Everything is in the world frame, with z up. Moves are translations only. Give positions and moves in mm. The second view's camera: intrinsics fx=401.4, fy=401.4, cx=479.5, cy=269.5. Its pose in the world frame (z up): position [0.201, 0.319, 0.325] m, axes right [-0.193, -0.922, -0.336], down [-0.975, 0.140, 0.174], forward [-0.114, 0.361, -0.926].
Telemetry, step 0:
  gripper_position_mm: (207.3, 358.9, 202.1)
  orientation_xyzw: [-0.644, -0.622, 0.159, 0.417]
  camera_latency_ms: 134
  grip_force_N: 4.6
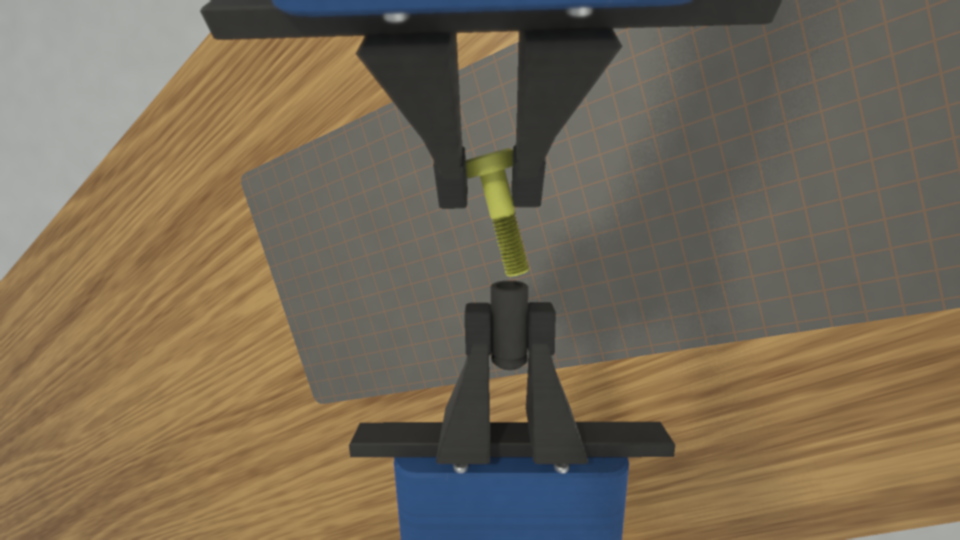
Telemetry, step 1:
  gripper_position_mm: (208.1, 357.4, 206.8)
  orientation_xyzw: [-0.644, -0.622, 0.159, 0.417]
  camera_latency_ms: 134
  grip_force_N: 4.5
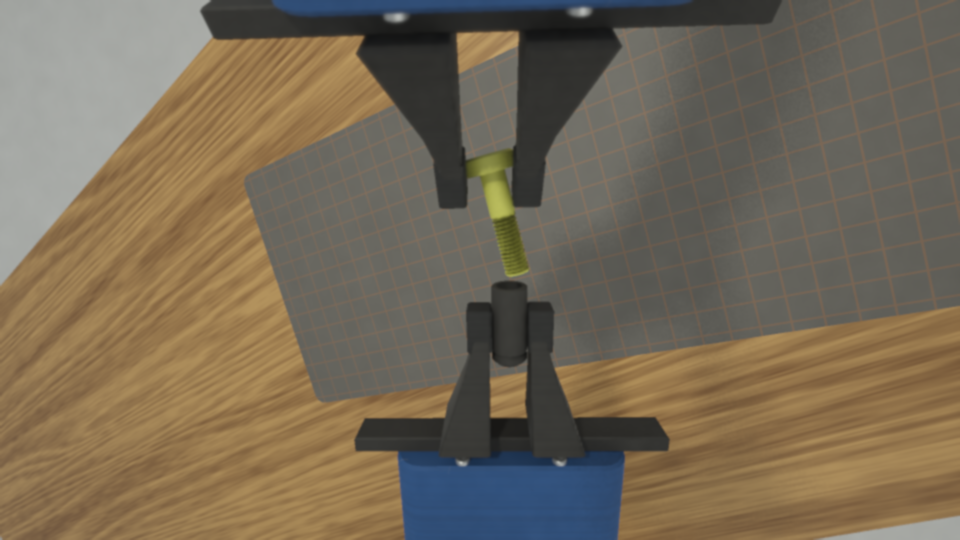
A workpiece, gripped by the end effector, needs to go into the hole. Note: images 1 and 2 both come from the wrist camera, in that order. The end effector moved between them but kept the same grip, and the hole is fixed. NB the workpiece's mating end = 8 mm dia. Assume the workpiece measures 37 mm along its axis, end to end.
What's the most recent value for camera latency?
134 ms
